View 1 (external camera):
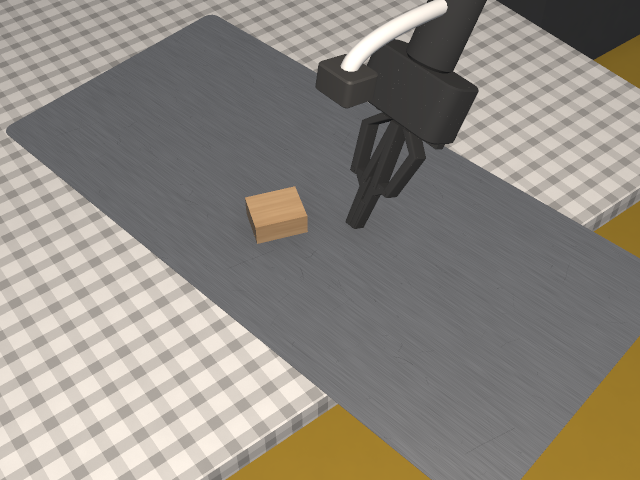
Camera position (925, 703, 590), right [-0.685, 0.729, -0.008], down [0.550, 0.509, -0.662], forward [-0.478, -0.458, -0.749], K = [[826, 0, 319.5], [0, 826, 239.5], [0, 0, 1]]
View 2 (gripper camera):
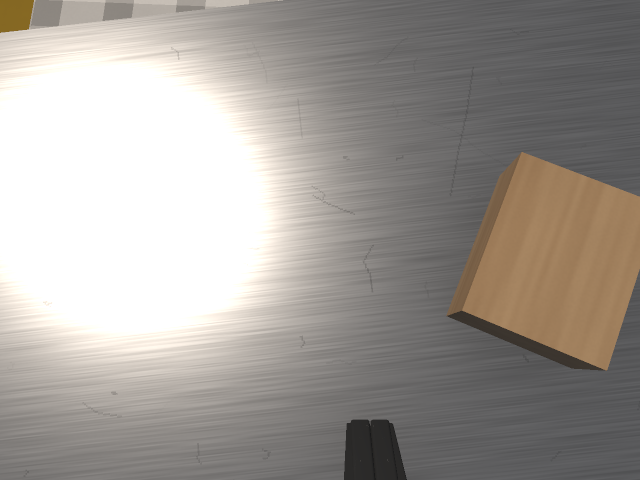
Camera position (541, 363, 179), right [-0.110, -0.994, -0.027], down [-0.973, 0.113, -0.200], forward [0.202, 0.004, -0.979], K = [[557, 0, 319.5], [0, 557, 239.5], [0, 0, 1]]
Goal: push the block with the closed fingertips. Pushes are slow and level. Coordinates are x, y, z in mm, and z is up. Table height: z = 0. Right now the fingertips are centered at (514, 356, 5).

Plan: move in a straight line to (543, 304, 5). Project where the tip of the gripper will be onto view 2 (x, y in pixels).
(525, 326)

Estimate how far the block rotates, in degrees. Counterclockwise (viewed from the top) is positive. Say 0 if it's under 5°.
12
